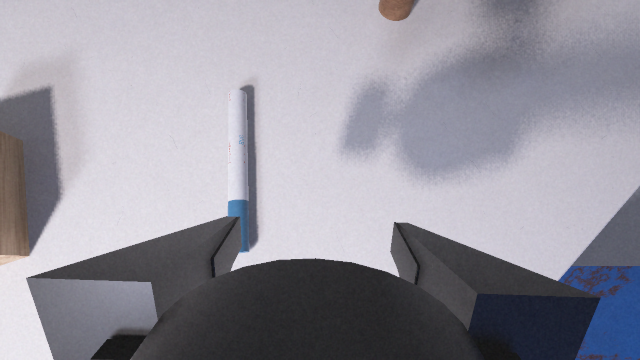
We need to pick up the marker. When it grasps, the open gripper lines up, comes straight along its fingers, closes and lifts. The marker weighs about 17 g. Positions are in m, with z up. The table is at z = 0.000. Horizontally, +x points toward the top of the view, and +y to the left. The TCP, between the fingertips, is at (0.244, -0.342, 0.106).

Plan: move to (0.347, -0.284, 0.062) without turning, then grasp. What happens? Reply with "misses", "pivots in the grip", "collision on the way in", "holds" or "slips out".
misses
